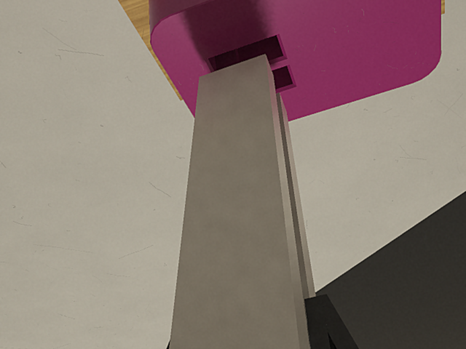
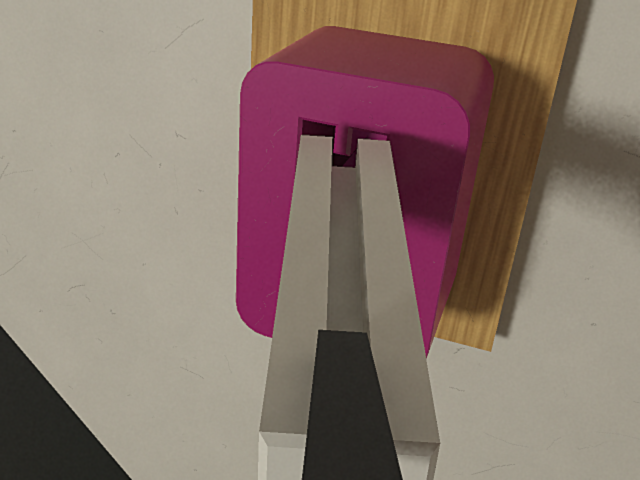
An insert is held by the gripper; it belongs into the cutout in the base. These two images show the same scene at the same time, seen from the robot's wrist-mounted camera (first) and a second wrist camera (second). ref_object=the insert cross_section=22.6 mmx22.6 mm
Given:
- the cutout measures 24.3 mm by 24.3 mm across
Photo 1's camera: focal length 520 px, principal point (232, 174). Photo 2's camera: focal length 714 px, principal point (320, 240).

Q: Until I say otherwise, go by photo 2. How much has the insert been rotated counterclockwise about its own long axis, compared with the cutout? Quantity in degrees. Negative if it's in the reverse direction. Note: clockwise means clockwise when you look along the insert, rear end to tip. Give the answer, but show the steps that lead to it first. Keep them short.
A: Across its tip, its midline runs from (303, 174) to (380, 179)
Matched to the cutout, that would run from (303, 173) to (380, 180)
So it's rolled about 1° counterclockwise
Final answer: 1

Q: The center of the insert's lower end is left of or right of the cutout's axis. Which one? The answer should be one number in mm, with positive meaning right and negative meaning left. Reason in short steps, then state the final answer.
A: Tip at (341, 176), cutout at (339, 169)
Gap along the axis ≈ 12.0 mm
Pushed straight in, it lands at (354, 160)
Its miss has a component of 15.7 px right
Scale that way ≈ 3.45 px/mm
Offset = 15.7 / 3.45 = 4.6 mm
Final answer: 4.6

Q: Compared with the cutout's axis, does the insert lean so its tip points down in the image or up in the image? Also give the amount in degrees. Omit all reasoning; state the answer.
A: 0 degrees

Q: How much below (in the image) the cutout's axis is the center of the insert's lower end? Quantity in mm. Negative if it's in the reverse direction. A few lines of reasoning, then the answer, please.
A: Tip at (341, 176), cutout at (339, 169)
Gap along the axis ≈ 12.0 mm
Pushed straight in, it lands at (354, 160)
Its miss has a component of 10.6 px up in the image
Scale that way ≈ 3.34 px/mm
Offset = 10.6 / 3.34 = 3.2 mm
Final answer: -3.2

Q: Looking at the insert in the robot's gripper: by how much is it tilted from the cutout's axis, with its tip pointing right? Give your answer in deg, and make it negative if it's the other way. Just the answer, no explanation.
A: -18

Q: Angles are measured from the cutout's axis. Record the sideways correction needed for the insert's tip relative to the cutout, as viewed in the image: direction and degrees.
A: Right, 18°
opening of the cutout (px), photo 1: (252, 73)
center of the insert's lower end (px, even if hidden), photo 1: (243, 93)
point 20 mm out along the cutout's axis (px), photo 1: (261, 115)
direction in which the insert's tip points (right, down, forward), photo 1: [0.00, -0.61, 0.79]
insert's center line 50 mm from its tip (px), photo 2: (342, 275)
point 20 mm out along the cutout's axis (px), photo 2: (315, 197)
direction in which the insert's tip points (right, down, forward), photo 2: [0.03, -0.48, 0.88]
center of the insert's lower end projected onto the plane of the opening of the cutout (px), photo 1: (239, 68)

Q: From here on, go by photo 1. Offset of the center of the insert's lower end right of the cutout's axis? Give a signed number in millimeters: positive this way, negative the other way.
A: -4.2

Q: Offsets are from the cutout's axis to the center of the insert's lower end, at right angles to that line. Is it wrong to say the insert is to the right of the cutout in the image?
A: Yes

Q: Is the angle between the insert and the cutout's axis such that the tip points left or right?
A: right

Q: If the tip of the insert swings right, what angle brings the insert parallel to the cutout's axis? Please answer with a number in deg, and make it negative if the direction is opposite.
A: -4
